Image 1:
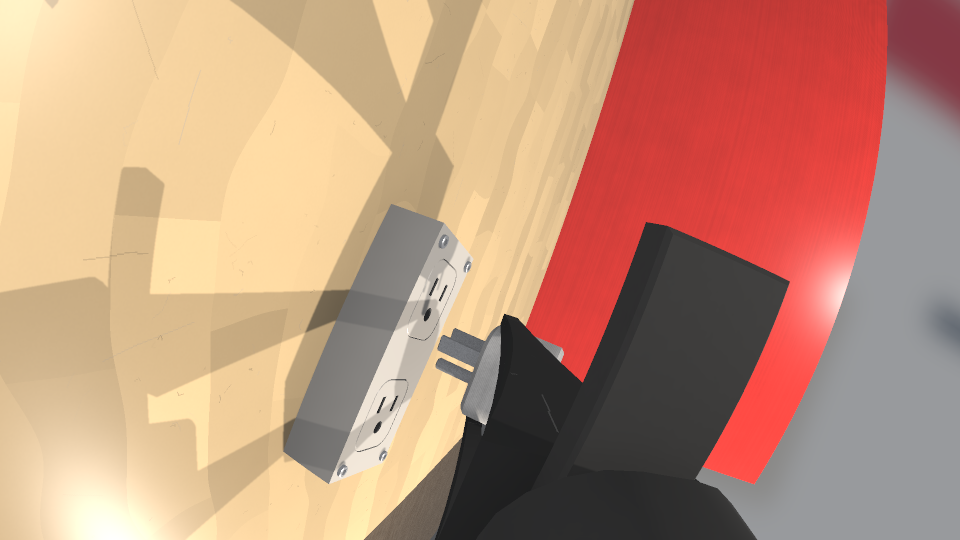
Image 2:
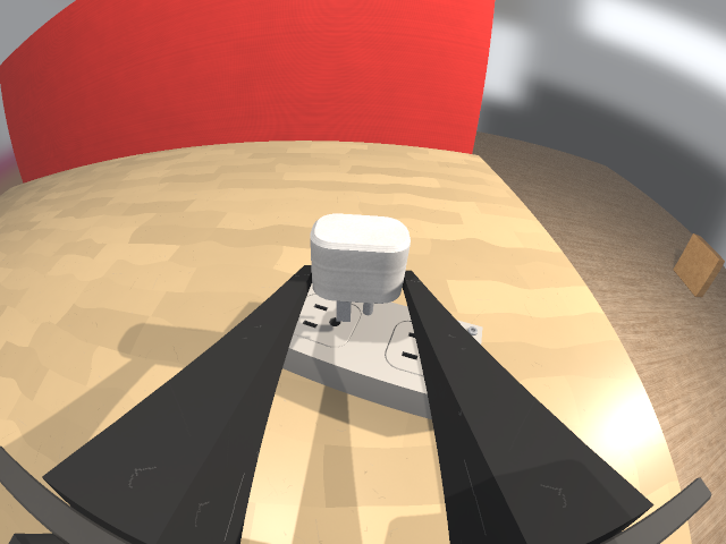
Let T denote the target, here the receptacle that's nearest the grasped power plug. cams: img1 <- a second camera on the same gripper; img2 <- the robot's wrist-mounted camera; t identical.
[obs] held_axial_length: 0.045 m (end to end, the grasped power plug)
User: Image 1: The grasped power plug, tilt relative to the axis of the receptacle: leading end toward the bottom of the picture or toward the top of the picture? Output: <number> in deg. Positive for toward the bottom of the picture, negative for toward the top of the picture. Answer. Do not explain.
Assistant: -0.1
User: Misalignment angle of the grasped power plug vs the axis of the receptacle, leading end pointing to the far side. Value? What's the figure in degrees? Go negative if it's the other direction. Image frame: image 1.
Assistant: -2.1
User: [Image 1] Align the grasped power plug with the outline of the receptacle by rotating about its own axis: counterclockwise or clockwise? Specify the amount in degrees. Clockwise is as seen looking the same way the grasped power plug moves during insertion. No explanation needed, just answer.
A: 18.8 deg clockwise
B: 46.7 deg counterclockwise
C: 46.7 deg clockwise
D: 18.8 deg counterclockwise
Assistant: A
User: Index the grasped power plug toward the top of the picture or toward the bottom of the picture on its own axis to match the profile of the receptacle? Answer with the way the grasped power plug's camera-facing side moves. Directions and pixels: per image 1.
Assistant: up
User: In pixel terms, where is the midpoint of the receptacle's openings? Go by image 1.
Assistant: [433, 301]
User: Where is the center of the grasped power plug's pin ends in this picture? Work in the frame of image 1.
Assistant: [441, 349]
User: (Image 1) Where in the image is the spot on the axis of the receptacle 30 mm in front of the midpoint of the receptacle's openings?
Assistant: [500, 330]
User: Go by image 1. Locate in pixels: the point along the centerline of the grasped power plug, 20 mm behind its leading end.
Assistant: [487, 370]
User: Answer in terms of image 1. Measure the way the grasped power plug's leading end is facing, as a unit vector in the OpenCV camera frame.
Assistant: [-0.90, -0.36, 0.25]
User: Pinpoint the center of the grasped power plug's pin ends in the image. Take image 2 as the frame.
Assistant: [355, 311]
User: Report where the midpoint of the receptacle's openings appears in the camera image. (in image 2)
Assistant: [324, 318]
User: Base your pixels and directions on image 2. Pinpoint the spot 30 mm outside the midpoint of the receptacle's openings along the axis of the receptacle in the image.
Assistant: [321, 273]
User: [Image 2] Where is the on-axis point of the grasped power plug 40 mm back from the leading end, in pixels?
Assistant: [360, 238]
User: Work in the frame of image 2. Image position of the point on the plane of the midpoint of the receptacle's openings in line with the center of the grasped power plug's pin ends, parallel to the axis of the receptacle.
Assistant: [354, 327]
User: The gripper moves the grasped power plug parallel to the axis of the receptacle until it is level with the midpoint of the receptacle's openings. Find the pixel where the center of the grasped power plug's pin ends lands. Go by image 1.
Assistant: [417, 338]
